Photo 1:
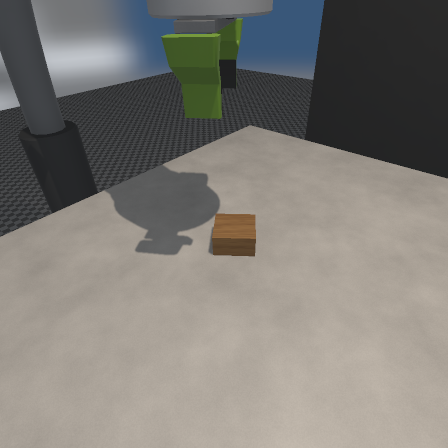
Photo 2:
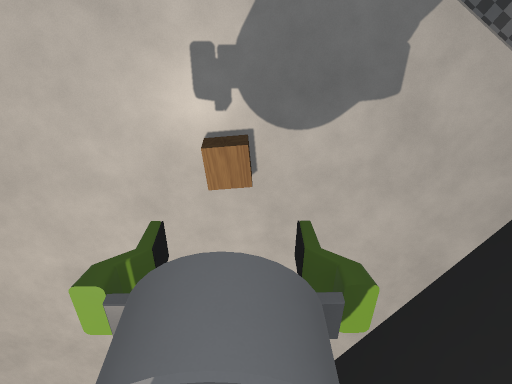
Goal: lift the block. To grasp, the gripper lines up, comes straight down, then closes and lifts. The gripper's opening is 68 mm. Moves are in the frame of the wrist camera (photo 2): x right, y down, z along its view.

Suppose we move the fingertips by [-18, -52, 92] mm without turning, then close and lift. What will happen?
The fingers miss it, and close on air.

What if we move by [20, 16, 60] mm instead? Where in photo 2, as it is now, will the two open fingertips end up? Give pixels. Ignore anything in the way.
[217, 251] and [314, 250]

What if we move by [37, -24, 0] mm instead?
[237, 192] and [366, 192]
